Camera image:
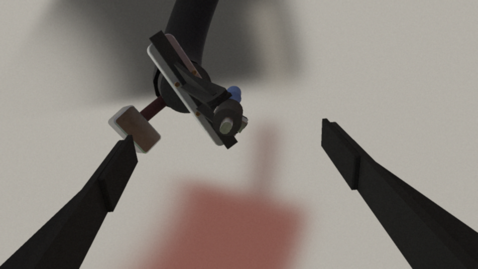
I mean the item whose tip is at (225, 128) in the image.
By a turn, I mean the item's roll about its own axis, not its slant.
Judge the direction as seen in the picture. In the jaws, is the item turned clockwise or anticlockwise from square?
Anticlockwise
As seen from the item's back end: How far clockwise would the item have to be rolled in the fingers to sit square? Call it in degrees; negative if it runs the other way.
-26
